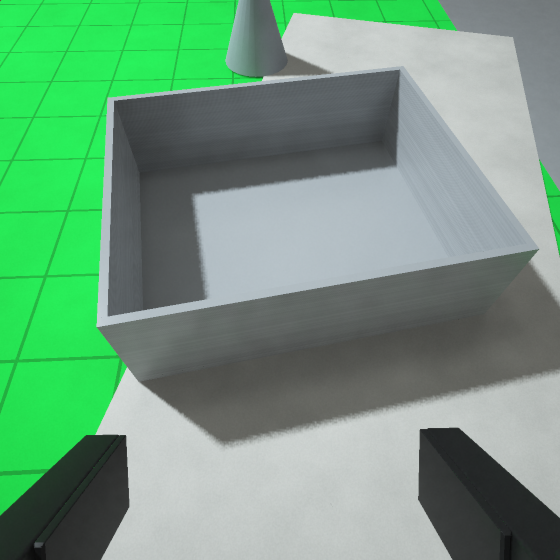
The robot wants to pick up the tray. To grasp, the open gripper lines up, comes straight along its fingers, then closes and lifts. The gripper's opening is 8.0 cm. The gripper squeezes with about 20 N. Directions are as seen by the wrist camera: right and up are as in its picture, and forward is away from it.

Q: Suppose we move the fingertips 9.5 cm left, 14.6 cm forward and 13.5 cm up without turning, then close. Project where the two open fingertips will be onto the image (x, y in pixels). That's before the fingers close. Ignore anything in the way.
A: [65, 149] and [192, 148]

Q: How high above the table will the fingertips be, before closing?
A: 3.5 cm

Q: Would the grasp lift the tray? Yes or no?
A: Yes

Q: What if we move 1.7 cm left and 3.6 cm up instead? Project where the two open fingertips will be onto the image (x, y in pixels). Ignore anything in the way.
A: [64, 339] and [355, 334]

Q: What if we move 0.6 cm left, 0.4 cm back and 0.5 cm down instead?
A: [98, 497] and [399, 490]

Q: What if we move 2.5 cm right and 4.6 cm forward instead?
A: [237, 414] and [441, 410]

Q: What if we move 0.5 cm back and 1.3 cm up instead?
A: [120, 431] and [425, 425]

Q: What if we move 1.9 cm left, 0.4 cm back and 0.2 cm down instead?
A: [51, 486] and [353, 479]

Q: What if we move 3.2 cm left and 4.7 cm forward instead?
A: [91, 414] and [296, 410]

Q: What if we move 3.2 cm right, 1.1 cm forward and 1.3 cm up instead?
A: [246, 412] and [510, 407]

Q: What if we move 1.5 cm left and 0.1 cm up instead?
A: [74, 466] and [364, 460]
